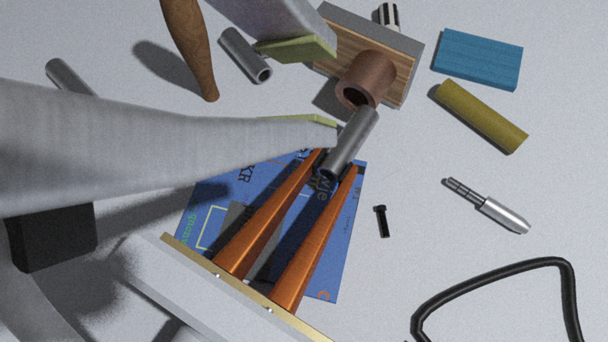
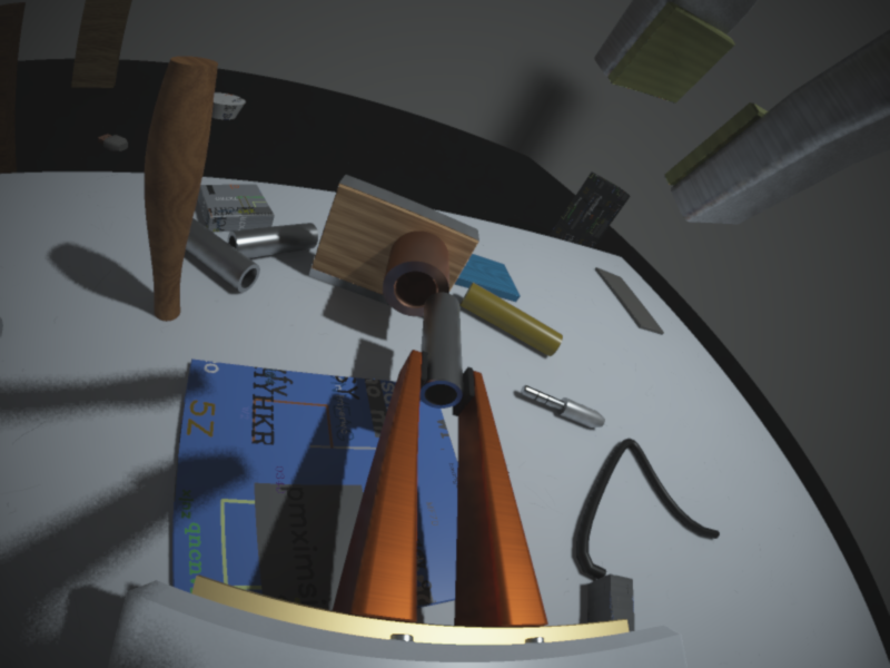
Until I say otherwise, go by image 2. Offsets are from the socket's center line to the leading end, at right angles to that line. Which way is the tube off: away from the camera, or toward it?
away
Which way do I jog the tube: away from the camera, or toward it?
toward
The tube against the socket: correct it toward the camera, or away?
toward the camera
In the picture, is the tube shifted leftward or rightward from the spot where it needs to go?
It's shifted rightward.
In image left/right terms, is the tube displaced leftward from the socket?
No
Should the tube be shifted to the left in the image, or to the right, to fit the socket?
It should be shifted to the left.
